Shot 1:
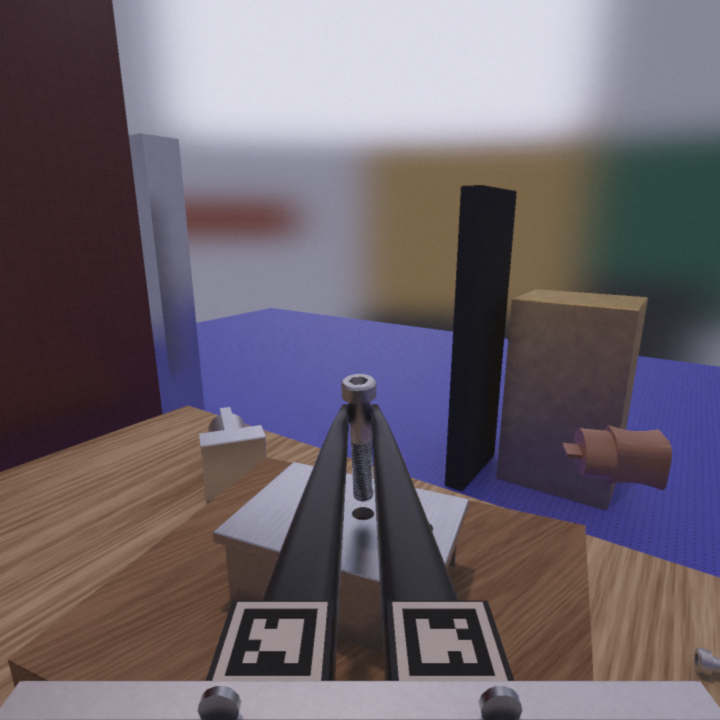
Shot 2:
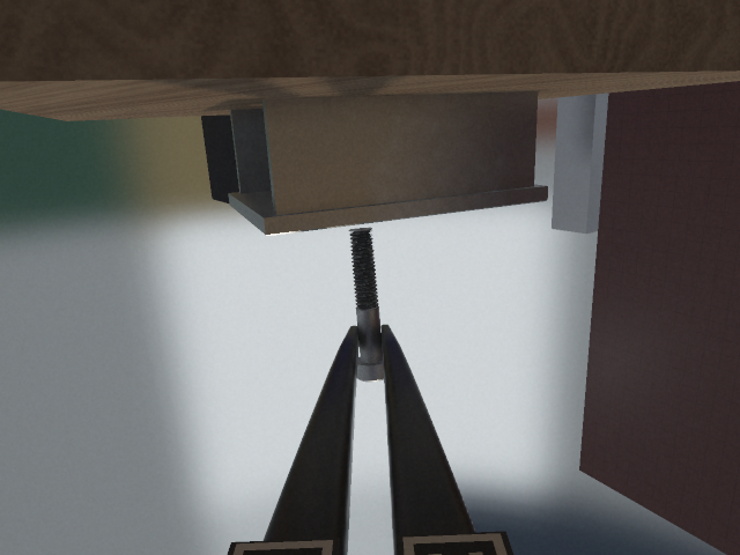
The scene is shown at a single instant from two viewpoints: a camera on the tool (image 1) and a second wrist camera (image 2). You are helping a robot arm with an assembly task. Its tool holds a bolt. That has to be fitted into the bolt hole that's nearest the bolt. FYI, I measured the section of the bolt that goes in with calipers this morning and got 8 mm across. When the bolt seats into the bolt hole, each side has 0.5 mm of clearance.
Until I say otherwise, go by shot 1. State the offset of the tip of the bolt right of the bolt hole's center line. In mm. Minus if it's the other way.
0.1
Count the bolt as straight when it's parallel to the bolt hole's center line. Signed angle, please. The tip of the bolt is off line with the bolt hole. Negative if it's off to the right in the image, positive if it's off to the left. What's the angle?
-2°
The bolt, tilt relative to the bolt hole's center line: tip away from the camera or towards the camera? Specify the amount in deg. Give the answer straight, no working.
8° away
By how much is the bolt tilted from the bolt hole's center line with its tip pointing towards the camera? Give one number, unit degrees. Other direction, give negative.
-8
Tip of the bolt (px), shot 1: (363,495)
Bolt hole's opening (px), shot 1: (363,513)
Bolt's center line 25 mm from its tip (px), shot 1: (361,441)
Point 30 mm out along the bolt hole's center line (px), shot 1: (363,444)
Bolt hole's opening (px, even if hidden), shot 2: (359,204)
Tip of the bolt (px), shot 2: (360,228)
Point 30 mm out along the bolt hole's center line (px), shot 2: (364,293)
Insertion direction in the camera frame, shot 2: [-0.05, -0.96, -0.28]
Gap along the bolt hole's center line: 7.8 mm
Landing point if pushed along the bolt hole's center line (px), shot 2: (359,204)
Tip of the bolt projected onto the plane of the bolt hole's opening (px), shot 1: (363,513)
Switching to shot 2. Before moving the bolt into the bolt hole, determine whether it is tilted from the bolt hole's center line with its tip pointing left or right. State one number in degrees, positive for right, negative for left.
-2
